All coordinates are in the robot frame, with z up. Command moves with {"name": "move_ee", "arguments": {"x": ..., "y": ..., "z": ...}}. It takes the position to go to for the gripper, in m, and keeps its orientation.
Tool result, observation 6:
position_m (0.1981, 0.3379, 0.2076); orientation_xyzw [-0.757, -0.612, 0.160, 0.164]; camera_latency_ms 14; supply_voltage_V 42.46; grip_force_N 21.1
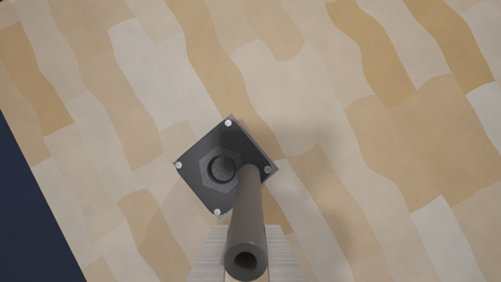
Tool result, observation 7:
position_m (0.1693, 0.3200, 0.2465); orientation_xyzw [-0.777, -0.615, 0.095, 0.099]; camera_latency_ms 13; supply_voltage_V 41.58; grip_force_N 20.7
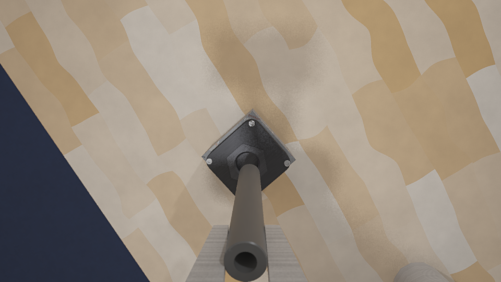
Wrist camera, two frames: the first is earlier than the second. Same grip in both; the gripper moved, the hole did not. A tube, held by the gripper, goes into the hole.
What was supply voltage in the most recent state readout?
41.58 V
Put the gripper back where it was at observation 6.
{"name": "move_ee", "arguments": {"x": 0.1981, "y": 0.3379, "z": 0.2076}}
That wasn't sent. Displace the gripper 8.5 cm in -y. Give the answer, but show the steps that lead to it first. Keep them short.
Now at (0.1693, 0.3200, 0.2465)
Move by (0.0000, -0.0850, 0.0000)
x: 0.1693 + 0.0000 = 0.1693
y: 0.3200 - 0.0850 = 0.2350
z: 0.2465 + 0.0000 = 0.2465
Final answer: {"name": "move_ee", "arguments": {"x": 0.1693, "y": 0.2350, "z": 0.2465}}
